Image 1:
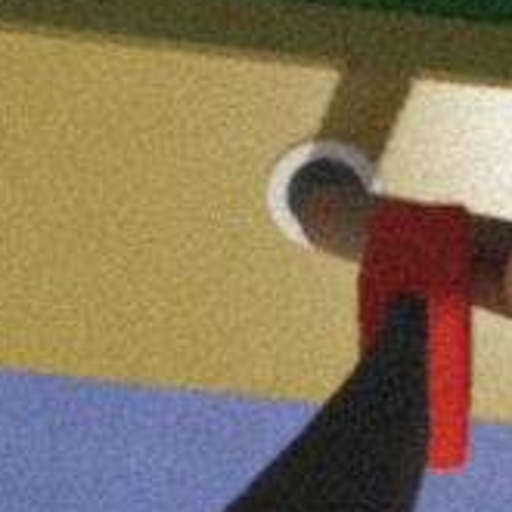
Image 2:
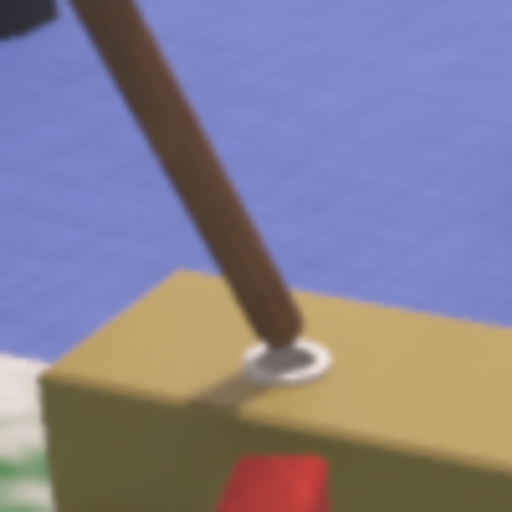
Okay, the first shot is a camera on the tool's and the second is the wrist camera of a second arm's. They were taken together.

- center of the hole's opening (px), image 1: (325, 196)
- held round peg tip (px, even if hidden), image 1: (326, 217)
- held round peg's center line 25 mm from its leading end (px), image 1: (380, 232)
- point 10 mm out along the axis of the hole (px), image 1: (316, 227)
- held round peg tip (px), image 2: (288, 342)
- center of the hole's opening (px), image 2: (286, 359)
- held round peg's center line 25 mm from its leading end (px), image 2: (209, 198)
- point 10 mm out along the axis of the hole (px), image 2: (282, 293)
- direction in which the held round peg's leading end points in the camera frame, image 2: [0.34, 0.69, 0.64]
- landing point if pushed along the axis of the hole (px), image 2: (289, 354)
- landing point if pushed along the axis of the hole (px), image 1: (327, 211)
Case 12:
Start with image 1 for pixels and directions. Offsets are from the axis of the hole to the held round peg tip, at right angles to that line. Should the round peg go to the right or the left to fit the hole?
It should go to the left.
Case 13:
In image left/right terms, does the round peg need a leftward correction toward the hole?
Yes
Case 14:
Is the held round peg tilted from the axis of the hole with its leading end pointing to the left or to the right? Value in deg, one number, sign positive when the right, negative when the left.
-12
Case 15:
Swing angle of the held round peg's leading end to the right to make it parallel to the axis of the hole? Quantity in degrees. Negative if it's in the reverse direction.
12
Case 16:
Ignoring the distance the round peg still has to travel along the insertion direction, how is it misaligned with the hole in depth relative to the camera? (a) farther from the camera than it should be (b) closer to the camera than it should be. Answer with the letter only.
a
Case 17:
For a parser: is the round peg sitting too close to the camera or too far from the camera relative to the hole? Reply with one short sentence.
It is too far from the camera.
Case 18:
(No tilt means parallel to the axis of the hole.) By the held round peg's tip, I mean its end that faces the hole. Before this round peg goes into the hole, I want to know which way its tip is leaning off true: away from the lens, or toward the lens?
Away from the lens
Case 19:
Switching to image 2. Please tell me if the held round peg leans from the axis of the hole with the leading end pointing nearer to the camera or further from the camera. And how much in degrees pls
8° further
